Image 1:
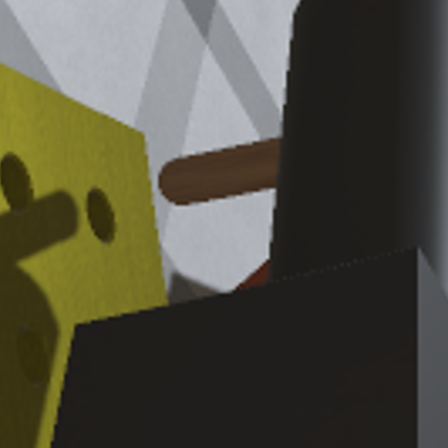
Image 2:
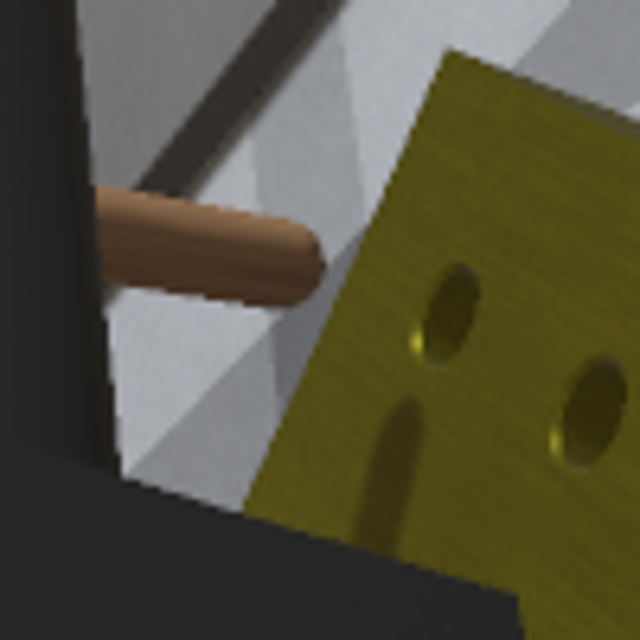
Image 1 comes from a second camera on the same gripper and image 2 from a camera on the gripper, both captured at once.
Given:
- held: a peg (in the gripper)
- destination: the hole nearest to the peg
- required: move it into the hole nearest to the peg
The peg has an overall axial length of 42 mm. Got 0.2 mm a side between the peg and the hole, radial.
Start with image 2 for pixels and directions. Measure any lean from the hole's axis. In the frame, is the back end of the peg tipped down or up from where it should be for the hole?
down
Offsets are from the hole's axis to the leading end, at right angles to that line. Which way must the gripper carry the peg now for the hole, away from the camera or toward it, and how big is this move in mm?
Toward the camera, 1.3 mm.
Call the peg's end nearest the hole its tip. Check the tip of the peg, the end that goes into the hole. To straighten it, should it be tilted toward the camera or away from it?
Toward the camera
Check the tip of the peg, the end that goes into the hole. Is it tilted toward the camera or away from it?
Away from it
